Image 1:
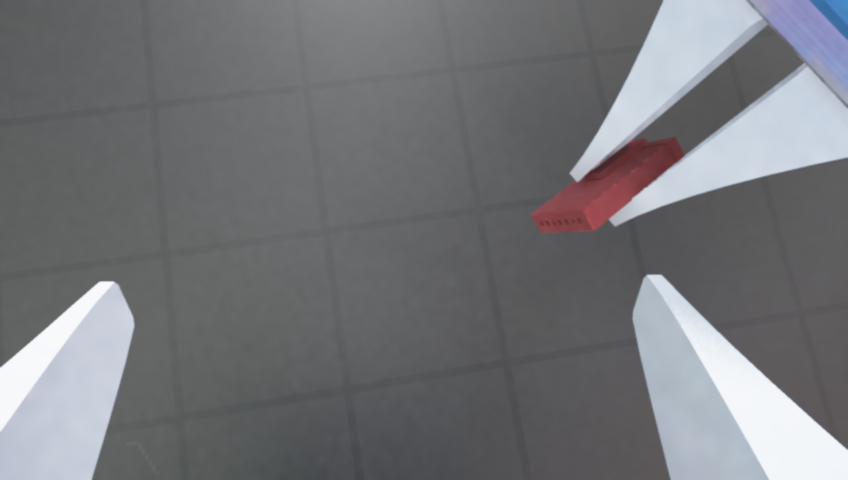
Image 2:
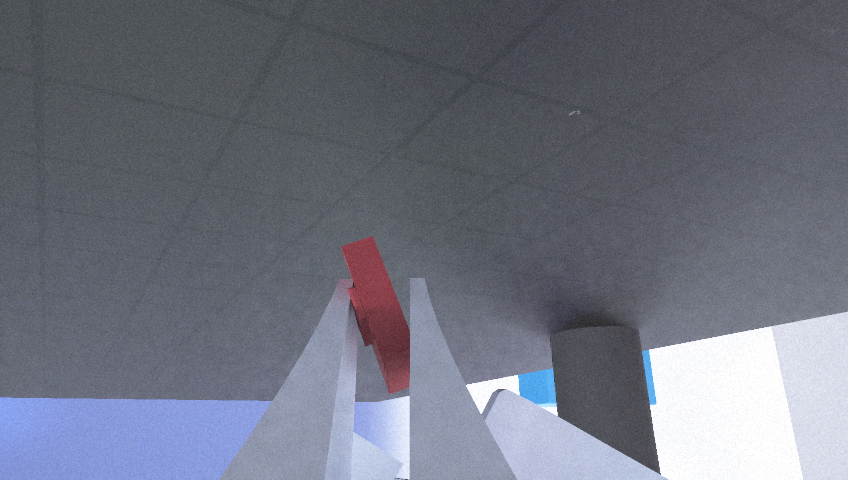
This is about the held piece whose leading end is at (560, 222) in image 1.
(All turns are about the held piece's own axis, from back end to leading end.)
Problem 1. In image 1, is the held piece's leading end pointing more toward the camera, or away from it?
toward

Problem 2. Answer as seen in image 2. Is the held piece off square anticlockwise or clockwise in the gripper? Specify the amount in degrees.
anticlockwise, 20°
